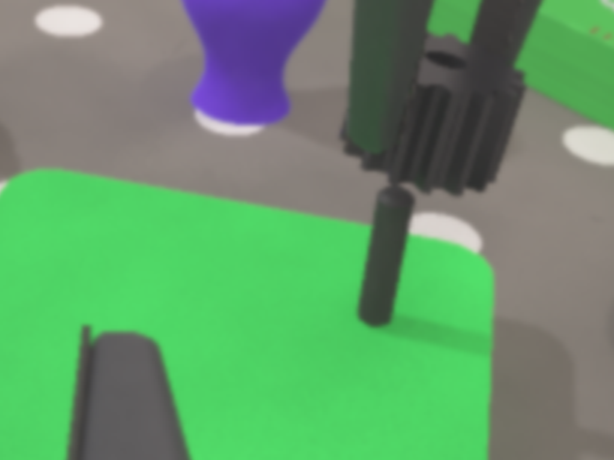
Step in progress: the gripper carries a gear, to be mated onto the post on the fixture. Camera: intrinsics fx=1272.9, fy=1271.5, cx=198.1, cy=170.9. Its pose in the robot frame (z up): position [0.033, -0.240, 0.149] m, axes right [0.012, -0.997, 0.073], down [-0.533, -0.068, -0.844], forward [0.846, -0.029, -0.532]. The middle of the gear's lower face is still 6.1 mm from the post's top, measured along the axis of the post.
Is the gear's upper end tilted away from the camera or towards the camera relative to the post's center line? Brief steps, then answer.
Bottom at [417, 156]
10 mm back along its center line: [436, 90]
If it were straight, that would be at [429, 91]
The difference has a component of 3.4 px away from the camera
At about 3.47 px/mm, that's 3.4 / 3.47 = 1.0 mm
Its upper end leans asin(1.0 / 10) = 6° that way, so its bottom points towards the camera
=> Away

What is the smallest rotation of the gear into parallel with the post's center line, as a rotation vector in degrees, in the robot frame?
[-6, -4, 0]

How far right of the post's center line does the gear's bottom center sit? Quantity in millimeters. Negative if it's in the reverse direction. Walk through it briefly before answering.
Bottom at [417, 156], post at [397, 192]
Gap along the axis ≈ 6.1 mm
Pushed straight on, it lands at [409, 193]
Its miss has a component of 12.8 px right
Scale that way ≈ 7.32 px/mm
Offset = 12.8 / 7.32 = 1.7 mm
=> 1.7

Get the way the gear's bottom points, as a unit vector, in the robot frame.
[-0.07, 0.11, -0.99]

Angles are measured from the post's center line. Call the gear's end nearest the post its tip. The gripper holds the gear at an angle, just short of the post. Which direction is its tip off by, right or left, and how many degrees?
Left, 5 degrees

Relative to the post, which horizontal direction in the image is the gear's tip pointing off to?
Left

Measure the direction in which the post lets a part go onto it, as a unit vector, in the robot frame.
[0.00, 0.00, -1.00]

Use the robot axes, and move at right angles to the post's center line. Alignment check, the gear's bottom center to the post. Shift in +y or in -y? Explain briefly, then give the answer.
Move right ≈ -1.7 mm, along [-0.22, -0.98, 0.00]
Move away from the camera ≈ -0.3 mm, along [0.98, -0.22, 0.00]
y: -1.7 × -0.98 + -0.3 × -0.22 = 1.7 mm
=> +y
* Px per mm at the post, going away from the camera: 3.8
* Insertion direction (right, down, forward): [-0.07, 0.84, 0.53]
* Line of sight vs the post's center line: 58 degrees
